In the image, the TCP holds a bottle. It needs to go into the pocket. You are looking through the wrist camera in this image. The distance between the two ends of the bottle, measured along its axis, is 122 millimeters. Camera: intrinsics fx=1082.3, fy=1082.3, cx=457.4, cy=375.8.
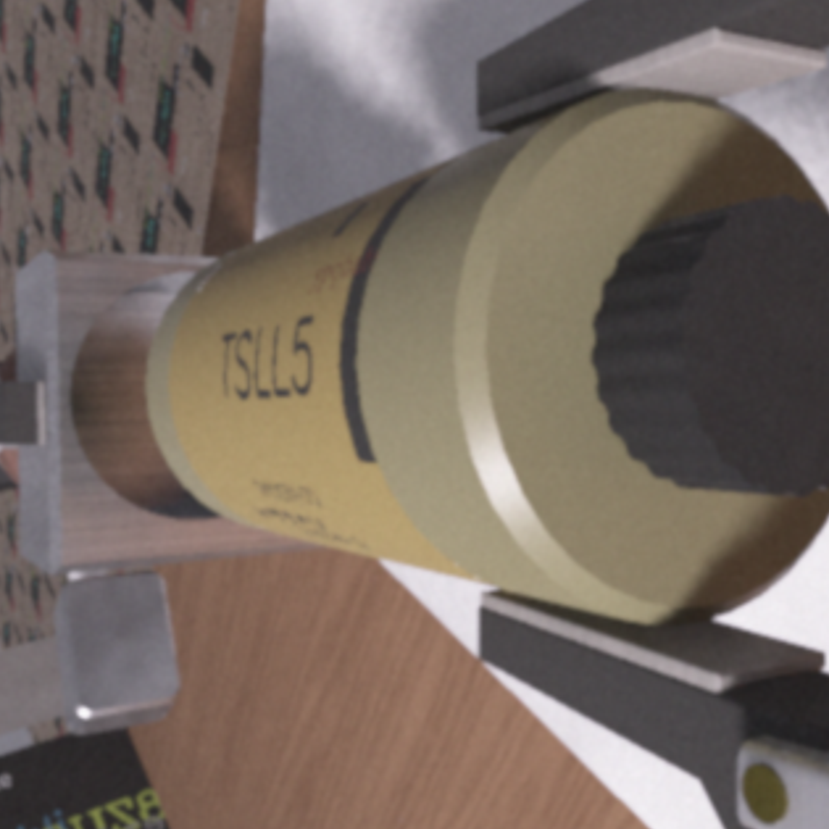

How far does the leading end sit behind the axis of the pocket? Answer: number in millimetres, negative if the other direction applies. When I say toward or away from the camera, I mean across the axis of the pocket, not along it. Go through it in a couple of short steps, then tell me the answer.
Leading end at (287, 385), pocket at (199, 395)
Gap along the axis ≈ 58.7 mm
Pushed straight in, it lands at (194, 393)
Its miss has a component of 4.0 px toward the viewer
Scale that way ≈ 4.25 px/mm
Offset = 4.0 / 4.25 = 0.9 mm
Final answer: -0.9
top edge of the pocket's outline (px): (189, 272)
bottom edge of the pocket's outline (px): (208, 519)
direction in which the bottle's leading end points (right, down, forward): [-0.50, 0.04, 0.86]
